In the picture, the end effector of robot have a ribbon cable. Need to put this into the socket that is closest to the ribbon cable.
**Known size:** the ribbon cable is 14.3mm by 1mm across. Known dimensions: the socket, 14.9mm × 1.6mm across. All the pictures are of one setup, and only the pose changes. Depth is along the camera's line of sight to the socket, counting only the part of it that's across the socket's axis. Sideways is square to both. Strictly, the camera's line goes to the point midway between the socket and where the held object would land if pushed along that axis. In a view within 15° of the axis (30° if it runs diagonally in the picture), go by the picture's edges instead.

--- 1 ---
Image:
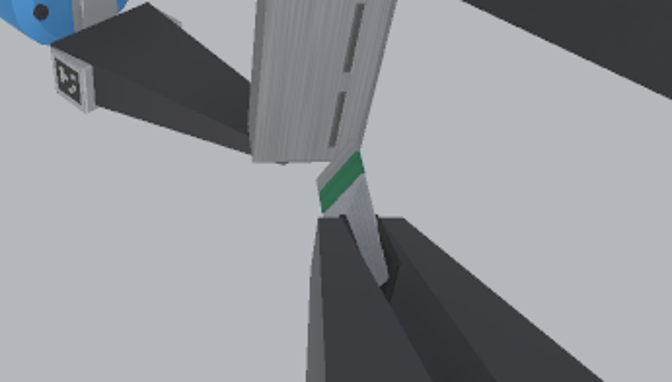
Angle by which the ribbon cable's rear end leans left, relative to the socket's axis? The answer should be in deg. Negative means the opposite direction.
3

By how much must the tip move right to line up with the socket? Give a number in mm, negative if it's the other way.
3

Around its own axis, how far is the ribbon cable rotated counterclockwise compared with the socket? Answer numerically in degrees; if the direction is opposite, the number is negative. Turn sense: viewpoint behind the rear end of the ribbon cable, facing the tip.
-22

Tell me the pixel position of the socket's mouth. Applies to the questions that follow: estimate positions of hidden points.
(337, 121)

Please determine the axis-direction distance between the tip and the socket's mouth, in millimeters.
12 mm

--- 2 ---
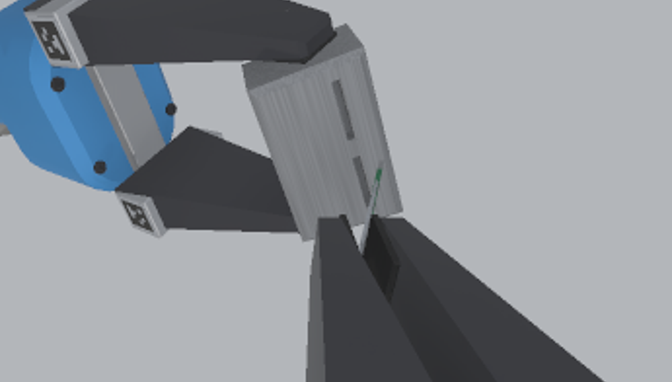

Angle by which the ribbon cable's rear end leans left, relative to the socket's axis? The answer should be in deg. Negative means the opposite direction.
16

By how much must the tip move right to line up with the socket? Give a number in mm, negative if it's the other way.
-2

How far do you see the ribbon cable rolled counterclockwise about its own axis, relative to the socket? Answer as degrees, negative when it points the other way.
-22

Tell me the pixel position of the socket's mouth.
(363, 183)

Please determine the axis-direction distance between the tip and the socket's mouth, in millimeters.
8 mm

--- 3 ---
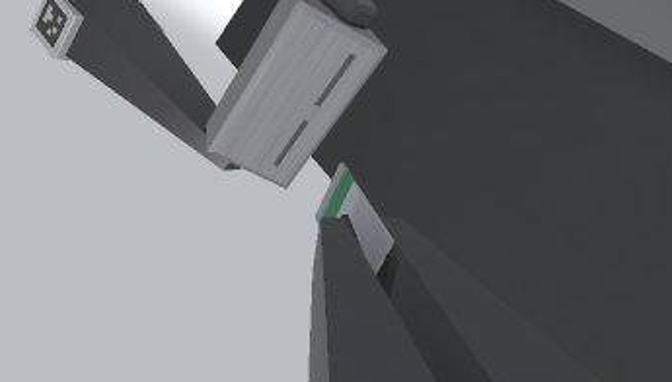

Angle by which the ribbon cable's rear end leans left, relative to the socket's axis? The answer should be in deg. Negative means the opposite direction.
-4

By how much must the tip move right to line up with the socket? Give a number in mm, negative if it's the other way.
-5

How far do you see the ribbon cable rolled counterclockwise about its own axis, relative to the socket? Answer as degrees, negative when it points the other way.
10

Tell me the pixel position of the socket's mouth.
(290, 144)

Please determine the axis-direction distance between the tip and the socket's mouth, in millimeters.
27 mm

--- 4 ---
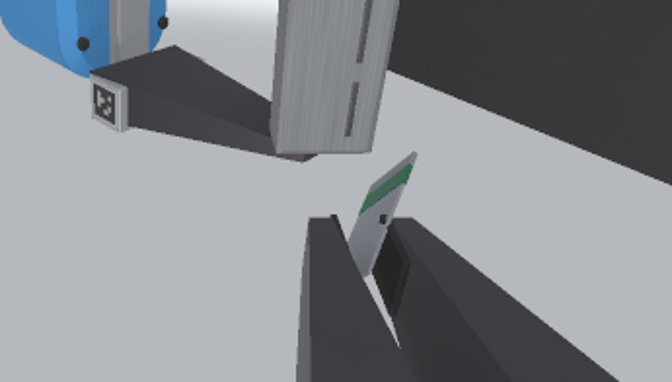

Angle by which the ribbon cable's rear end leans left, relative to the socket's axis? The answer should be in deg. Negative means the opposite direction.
31

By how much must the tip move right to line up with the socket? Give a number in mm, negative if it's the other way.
-1

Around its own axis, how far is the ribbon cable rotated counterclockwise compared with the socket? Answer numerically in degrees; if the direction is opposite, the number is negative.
-28

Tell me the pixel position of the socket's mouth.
(352, 110)

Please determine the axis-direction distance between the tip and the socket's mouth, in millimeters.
31 mm

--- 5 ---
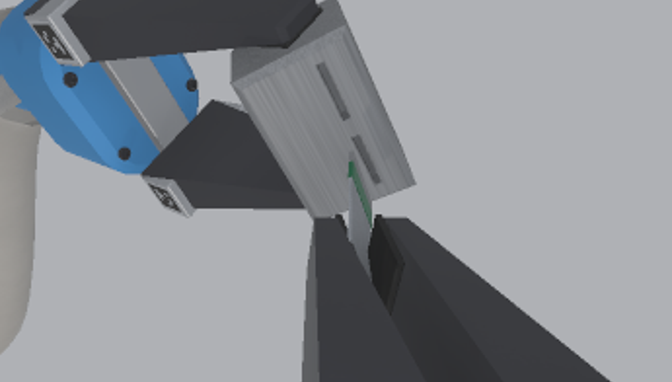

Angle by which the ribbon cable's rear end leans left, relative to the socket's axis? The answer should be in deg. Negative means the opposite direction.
8

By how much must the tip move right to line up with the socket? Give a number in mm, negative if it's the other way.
2

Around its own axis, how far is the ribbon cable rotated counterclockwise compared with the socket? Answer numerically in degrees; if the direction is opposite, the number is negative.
-5

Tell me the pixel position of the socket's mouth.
(367, 161)

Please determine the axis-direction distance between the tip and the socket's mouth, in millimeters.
6 mm
